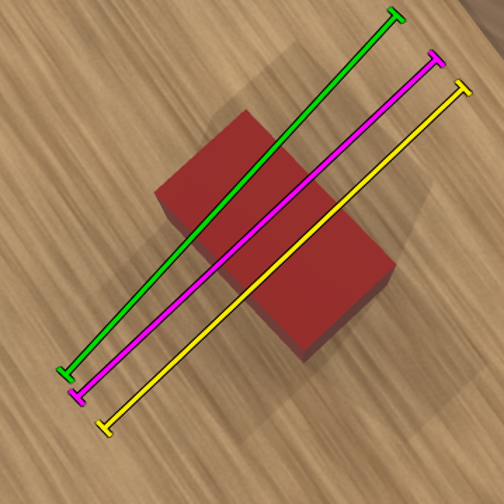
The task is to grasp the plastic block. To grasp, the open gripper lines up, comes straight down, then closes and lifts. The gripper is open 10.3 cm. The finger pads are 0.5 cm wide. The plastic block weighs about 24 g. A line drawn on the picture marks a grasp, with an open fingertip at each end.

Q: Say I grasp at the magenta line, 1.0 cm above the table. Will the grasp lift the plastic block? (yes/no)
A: yes
